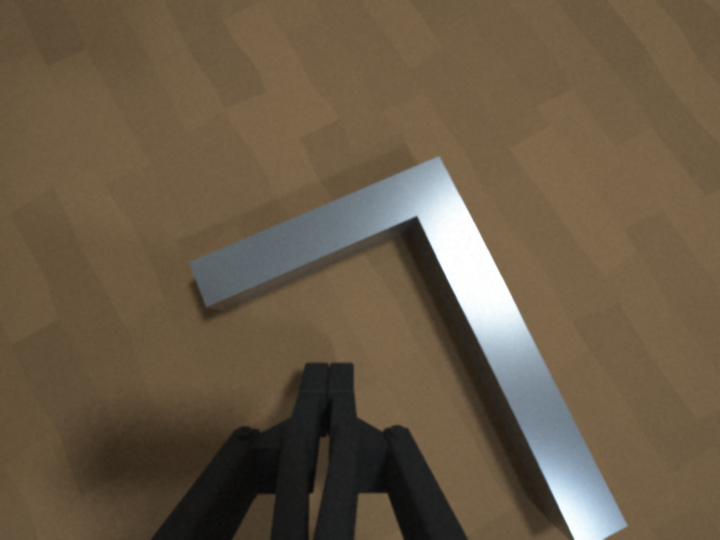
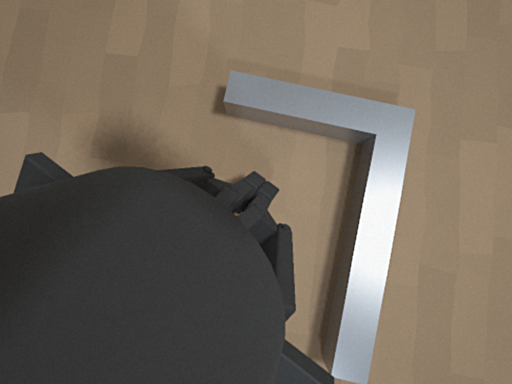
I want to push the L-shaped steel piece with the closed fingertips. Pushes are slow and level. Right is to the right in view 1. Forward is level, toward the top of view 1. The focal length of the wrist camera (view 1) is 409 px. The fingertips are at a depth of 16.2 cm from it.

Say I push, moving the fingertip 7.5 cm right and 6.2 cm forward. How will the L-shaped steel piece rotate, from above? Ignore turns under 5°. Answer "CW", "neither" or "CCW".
neither
